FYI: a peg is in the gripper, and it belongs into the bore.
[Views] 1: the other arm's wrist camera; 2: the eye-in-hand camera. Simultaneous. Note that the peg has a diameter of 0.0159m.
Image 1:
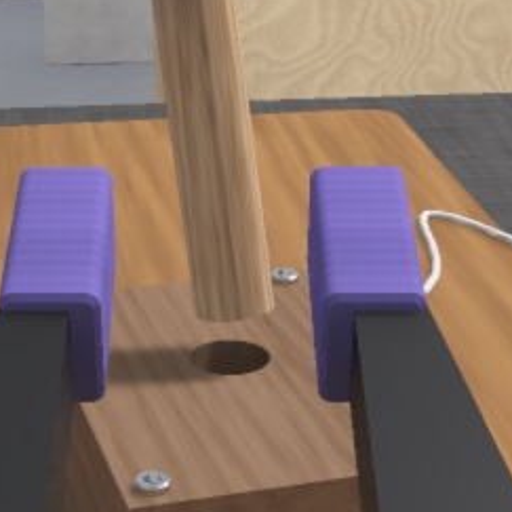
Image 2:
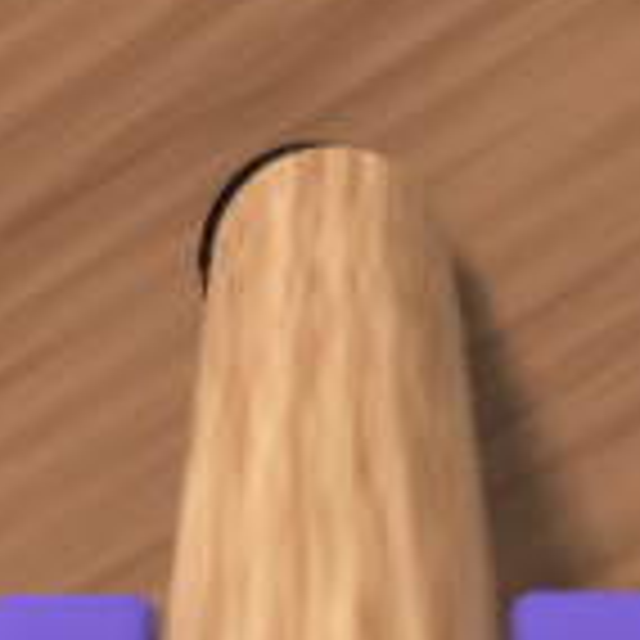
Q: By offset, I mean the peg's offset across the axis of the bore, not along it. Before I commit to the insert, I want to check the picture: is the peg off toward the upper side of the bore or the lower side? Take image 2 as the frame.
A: It's off toward the upper side in the picture.
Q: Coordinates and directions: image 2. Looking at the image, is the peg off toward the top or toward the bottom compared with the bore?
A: It's off toward the top of the image.
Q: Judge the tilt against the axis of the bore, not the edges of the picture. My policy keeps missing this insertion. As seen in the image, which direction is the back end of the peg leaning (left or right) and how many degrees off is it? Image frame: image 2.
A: Left, 6.1 degrees
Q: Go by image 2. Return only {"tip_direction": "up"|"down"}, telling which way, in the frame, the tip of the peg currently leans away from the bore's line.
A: {"tip_direction": "up"}
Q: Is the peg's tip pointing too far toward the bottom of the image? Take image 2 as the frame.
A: No
